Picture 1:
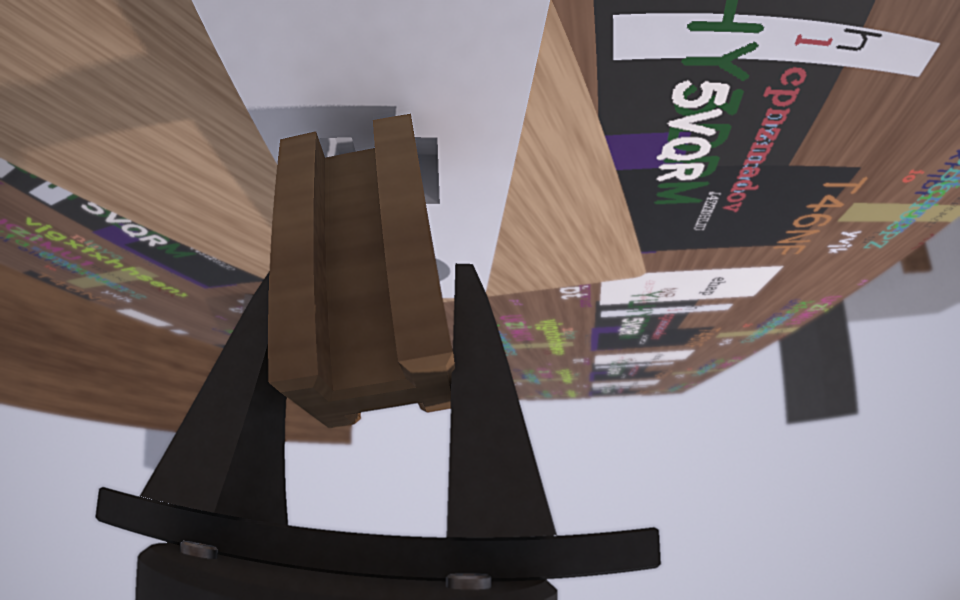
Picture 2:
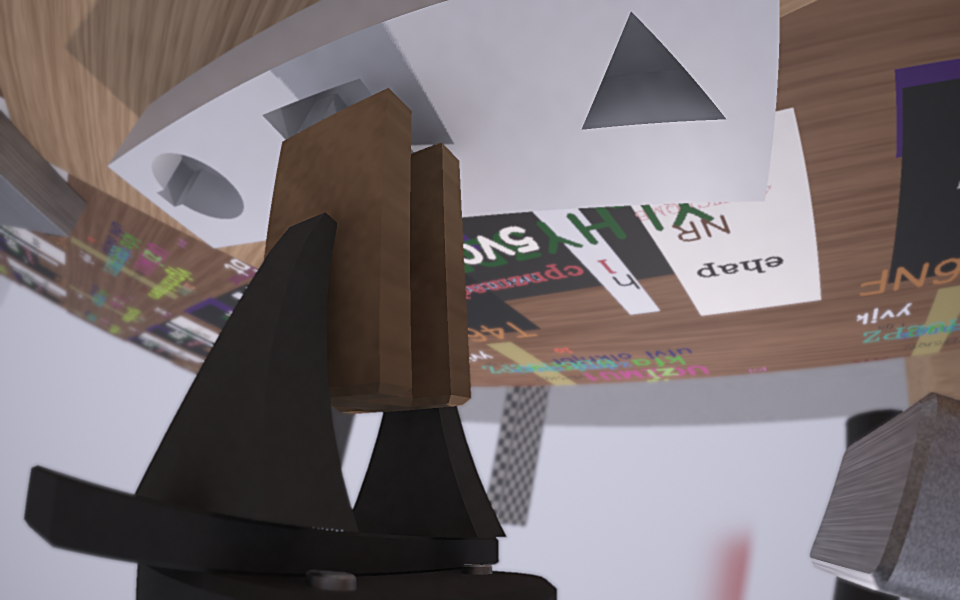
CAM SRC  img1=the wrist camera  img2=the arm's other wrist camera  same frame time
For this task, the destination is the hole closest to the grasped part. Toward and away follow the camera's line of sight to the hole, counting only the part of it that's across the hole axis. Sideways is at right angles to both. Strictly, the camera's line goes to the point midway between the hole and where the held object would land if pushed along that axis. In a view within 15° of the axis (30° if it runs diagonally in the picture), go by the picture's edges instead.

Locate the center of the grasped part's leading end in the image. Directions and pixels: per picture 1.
[356, 166]
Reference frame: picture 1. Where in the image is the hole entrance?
[377, 173]
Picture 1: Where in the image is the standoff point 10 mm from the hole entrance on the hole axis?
[373, 211]
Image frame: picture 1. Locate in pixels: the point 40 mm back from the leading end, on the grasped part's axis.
[370, 344]
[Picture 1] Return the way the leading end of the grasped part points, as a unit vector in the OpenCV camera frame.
[-0.20, -0.87, 0.45]
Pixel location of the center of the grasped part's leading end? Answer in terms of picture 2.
[372, 144]
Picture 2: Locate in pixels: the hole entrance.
[344, 142]
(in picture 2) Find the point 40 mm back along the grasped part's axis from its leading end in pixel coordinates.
[364, 345]
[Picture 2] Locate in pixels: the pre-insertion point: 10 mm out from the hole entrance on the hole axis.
[328, 177]
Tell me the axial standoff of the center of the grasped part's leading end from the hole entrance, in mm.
6 mm
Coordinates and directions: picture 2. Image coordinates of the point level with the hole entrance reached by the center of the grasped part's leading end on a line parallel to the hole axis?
[381, 124]
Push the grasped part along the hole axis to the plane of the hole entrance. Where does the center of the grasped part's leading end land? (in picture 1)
[360, 144]
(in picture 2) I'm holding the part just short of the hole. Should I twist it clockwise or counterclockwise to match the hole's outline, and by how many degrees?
Clockwise, 2 degrees.
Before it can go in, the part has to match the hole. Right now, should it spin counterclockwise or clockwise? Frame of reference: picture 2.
clockwise
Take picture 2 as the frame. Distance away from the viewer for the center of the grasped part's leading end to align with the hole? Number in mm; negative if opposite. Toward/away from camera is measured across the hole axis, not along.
11
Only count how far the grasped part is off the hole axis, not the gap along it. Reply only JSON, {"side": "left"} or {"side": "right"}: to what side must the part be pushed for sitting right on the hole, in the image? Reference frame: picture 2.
{"side": "left"}
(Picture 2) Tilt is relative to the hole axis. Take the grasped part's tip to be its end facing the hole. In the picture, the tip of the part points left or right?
left
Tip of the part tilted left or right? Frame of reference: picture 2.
Left
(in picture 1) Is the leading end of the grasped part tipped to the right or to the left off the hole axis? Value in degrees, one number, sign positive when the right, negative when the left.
-9
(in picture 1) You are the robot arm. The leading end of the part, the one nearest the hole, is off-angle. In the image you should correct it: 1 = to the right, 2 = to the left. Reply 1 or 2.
1
